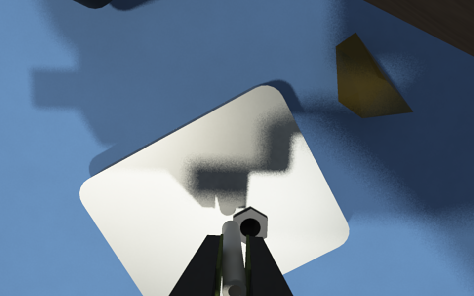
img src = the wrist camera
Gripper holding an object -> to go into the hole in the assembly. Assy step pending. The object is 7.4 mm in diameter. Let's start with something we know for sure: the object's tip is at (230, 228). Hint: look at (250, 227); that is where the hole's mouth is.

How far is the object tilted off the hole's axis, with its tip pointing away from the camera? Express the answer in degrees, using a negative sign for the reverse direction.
1.4
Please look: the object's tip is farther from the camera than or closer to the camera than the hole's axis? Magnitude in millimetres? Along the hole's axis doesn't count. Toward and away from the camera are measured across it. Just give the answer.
5.3 mm closer
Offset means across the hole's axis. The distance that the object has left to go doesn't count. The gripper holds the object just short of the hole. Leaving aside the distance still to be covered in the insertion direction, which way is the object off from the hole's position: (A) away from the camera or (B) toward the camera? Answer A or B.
B
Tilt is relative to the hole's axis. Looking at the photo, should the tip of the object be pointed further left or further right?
It should be pointed further right.
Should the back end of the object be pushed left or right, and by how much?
Left, 1.7°
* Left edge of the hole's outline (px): (239, 228)
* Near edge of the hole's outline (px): (249, 218)
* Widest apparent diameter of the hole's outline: 21 px
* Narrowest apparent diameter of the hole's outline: 19 px
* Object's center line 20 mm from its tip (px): (232, 249)
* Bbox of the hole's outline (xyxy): [239, 218, 260, 237]
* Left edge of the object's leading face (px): (221, 229)
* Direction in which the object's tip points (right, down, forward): [-0.04, -0.17, 0.98]
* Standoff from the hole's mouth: 11.6 mm
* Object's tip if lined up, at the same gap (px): (251, 239)
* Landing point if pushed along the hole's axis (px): (230, 218)
